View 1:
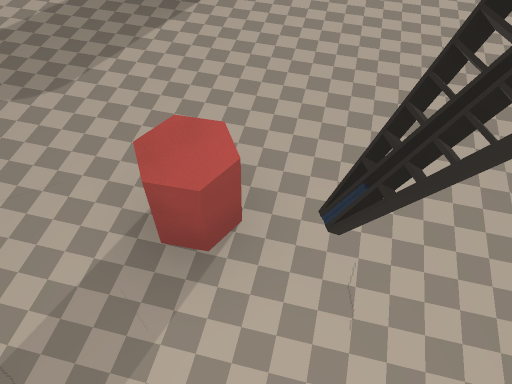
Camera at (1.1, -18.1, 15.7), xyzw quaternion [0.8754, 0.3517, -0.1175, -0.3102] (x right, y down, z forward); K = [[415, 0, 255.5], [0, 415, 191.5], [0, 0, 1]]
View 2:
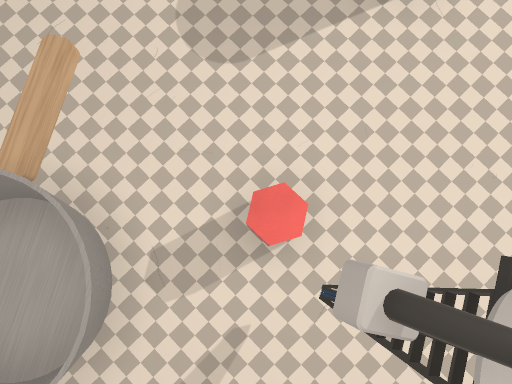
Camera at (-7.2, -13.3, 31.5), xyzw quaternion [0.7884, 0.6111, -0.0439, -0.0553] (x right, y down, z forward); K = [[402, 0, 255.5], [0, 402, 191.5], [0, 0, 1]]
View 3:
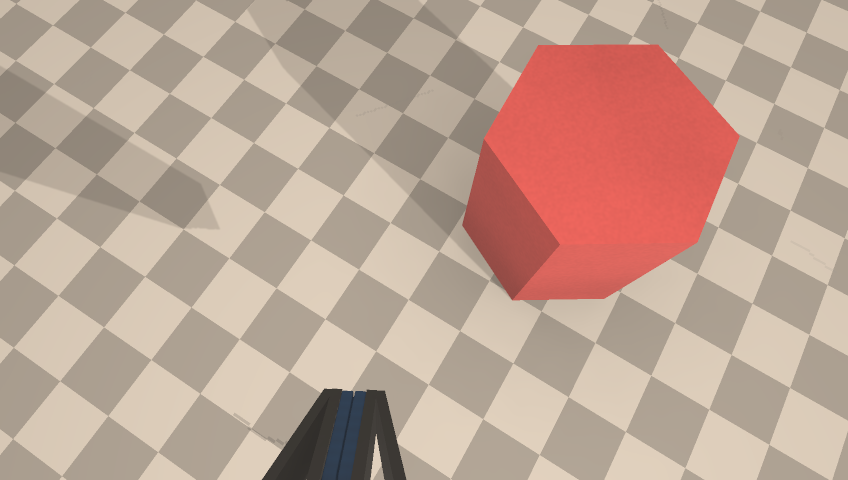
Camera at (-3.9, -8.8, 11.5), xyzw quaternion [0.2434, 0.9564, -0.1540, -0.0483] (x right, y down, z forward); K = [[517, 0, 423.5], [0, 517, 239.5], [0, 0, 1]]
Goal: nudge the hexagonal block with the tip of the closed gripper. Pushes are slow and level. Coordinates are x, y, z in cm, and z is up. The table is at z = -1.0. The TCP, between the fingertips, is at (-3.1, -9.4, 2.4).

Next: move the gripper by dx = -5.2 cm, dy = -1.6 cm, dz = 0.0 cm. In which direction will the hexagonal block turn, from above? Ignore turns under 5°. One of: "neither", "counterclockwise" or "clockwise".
neither

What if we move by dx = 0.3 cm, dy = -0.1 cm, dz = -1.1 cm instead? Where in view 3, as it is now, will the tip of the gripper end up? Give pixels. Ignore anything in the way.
(345, 412)

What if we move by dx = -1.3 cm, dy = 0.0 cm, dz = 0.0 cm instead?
(425, 367)
